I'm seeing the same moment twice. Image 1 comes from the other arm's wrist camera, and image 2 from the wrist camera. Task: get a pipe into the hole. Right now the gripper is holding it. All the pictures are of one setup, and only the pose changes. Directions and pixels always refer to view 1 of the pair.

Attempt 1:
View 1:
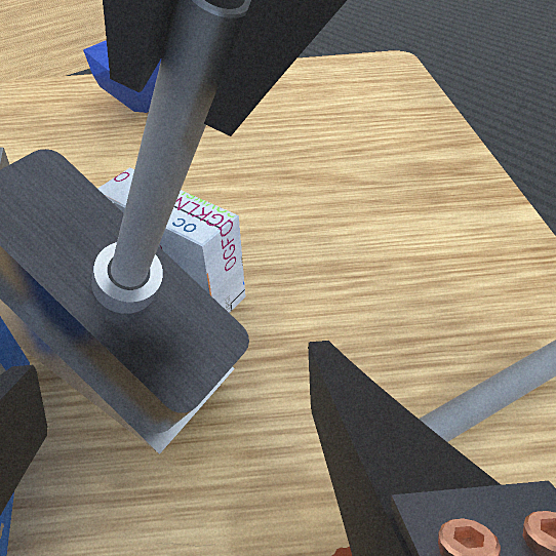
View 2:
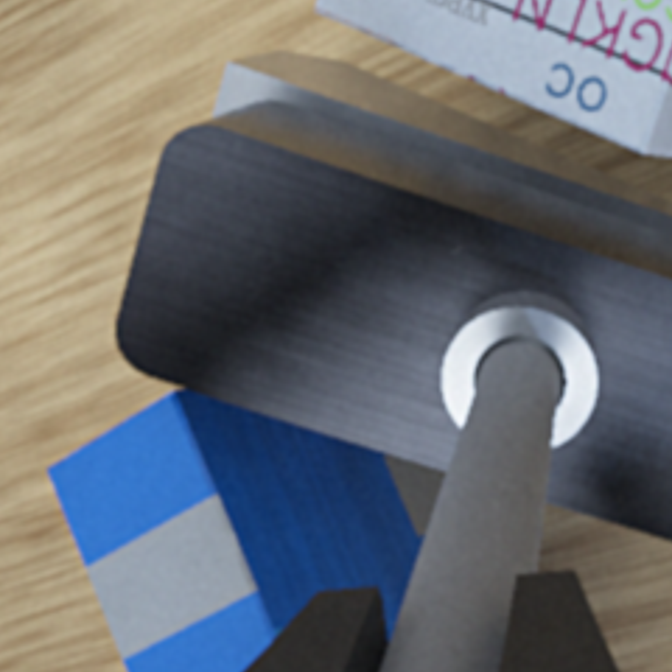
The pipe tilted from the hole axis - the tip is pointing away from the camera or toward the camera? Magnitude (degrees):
0°
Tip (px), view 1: (129, 270)
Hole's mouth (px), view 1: (129, 270)
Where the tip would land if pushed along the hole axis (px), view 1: (129, 270)

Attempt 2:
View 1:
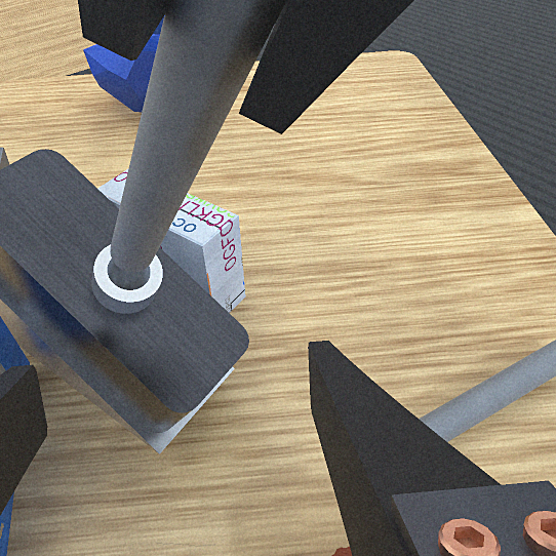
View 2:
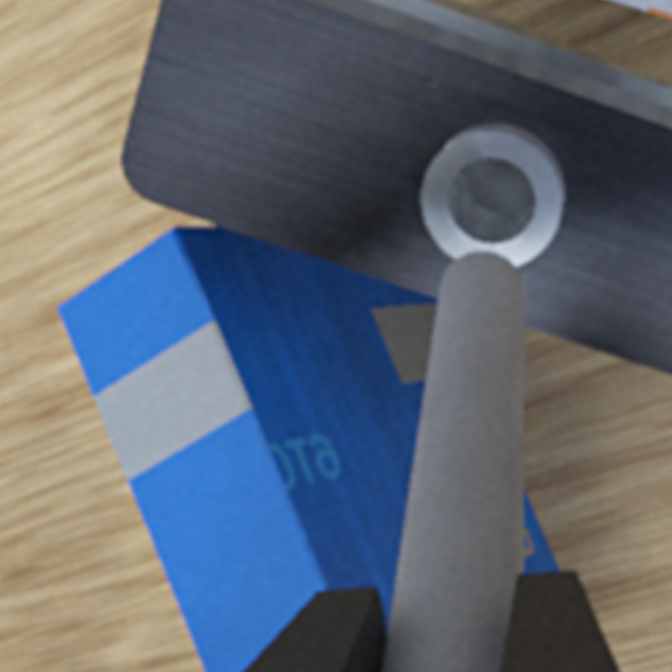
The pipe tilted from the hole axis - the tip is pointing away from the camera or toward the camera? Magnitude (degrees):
10° away
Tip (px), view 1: (132, 251)
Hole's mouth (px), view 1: (129, 270)
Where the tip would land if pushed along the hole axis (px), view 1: (120, 291)

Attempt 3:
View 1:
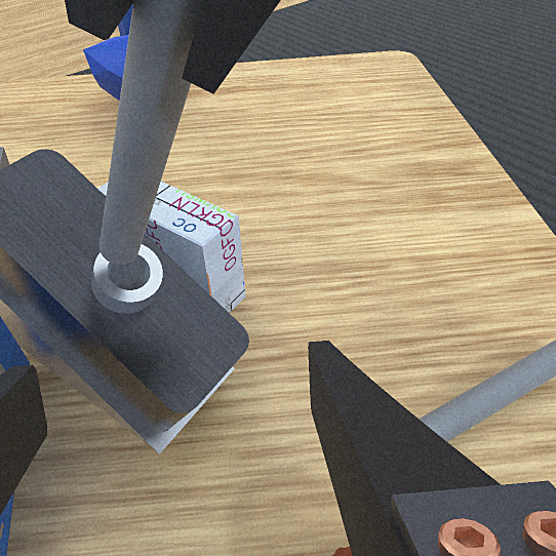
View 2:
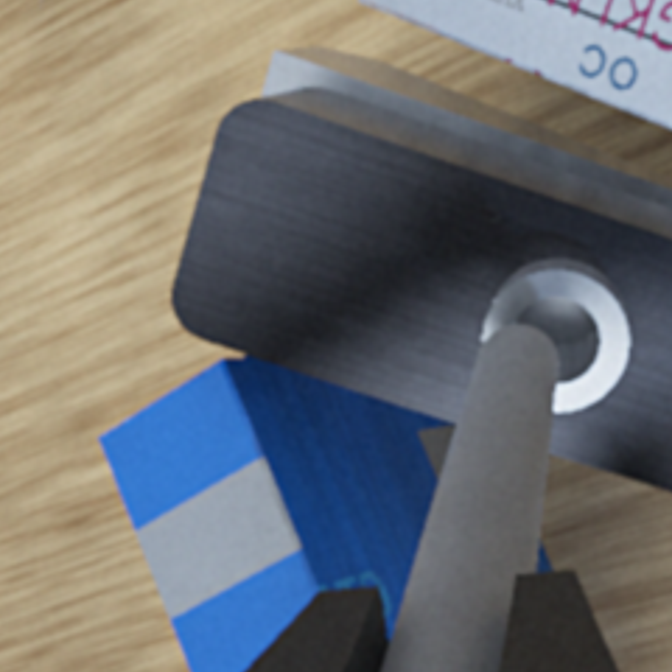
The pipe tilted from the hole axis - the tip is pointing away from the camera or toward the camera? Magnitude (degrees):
4° away
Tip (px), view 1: (119, 247)
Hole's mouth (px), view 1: (129, 270)
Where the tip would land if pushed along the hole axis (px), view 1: (114, 265)
